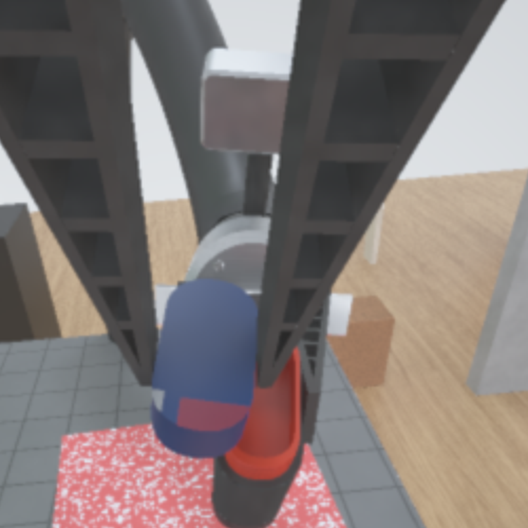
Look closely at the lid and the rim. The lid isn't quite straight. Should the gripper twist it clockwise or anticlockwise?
anticlockwise
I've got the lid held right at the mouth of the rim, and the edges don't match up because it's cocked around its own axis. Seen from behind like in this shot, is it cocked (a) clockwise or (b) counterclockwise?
a
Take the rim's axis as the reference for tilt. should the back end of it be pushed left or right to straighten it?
left
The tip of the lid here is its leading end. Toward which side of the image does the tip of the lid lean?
Left
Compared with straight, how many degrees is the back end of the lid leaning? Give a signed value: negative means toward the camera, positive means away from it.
+7°
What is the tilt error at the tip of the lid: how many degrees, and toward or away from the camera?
7° toward the camera
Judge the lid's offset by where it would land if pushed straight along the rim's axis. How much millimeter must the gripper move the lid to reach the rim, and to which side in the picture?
17 mm to the right
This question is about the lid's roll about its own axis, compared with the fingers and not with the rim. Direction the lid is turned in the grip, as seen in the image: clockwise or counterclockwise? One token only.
clockwise
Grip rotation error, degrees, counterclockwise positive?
-5°
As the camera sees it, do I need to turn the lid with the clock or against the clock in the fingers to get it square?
against
